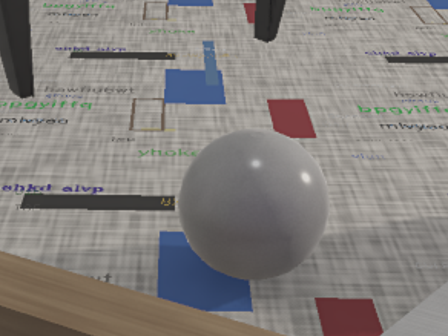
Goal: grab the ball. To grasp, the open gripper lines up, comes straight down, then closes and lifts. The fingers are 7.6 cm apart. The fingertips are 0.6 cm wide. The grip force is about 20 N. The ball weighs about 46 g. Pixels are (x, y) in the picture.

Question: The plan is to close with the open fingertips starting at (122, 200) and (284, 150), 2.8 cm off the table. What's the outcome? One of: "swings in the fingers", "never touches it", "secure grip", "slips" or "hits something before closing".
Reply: slips
